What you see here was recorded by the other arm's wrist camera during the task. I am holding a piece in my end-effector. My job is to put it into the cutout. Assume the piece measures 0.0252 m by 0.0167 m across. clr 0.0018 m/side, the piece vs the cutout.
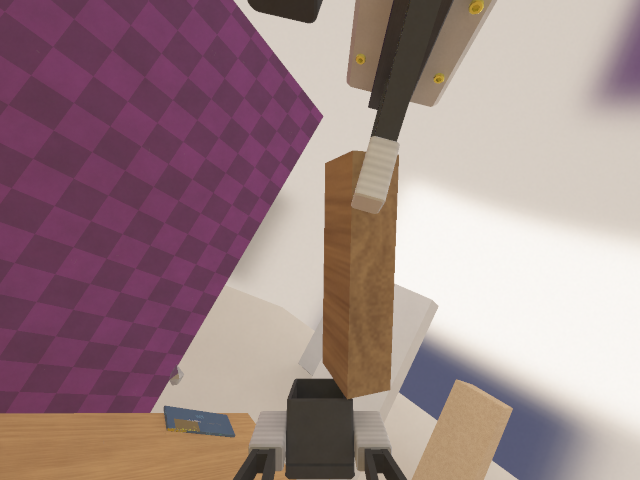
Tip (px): (353, 375)
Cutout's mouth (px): (319, 387)
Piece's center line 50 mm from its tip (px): (356, 246)
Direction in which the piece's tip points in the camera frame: [-0.01, 1.00, 0.09]
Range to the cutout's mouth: 12.9 cm
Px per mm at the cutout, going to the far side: 0.7
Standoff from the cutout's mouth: 5.6 mm
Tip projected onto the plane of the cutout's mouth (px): (353, 391)
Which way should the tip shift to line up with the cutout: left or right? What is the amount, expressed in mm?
Left, 13.2 mm
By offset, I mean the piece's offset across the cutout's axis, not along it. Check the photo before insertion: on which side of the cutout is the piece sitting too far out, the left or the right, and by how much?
The right, 13.2 mm
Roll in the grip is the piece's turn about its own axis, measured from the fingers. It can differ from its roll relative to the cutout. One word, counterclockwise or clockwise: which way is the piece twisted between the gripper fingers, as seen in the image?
counterclockwise
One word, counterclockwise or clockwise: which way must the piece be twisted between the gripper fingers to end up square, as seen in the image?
clockwise
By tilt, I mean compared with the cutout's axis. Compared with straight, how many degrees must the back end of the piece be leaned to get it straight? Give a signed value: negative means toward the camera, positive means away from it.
+19°
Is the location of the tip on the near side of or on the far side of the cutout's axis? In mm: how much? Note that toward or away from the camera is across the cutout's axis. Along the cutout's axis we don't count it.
Near side, 4.1 mm
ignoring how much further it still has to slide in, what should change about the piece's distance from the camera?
make it farther
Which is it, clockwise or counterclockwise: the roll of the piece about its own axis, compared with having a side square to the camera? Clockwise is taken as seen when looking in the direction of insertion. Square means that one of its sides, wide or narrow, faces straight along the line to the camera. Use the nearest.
Counterclockwise
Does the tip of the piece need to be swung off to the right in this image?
Yes.
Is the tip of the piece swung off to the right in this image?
No.
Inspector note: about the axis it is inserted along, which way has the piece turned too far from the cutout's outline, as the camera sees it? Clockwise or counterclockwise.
counterclockwise
